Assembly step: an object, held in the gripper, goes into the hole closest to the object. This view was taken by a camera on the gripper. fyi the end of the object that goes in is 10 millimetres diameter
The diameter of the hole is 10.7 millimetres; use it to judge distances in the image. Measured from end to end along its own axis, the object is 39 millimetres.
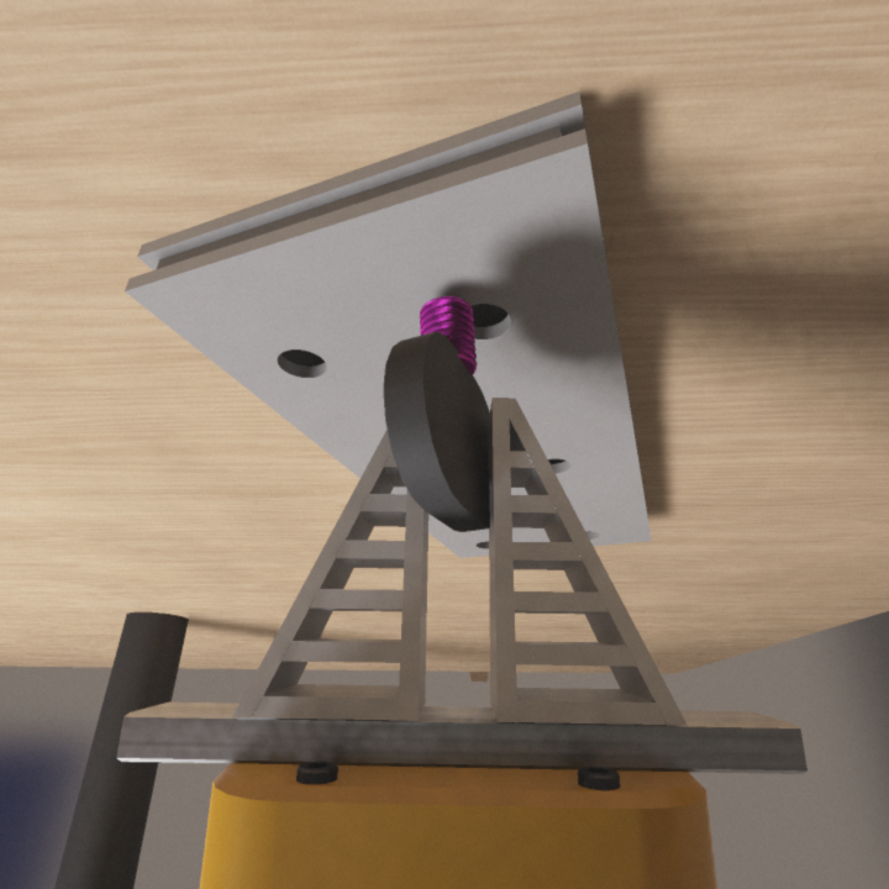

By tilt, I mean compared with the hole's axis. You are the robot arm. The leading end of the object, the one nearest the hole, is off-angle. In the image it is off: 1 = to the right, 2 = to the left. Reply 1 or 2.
2
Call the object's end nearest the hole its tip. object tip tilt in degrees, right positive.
-3.2
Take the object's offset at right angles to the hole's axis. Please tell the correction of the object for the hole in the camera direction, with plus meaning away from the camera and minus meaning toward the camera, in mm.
+7 mm
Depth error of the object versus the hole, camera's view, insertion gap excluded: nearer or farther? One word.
nearer
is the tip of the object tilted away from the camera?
no
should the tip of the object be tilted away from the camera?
yes
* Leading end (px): (446, 312)
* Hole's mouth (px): (483, 322)
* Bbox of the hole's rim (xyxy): [455, 303, 510, 339]
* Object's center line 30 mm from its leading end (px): (453, 464)
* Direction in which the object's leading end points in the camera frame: [-0.04, -0.92, 0.40]
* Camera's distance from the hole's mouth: 11.1 cm
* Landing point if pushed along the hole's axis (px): (446, 299)
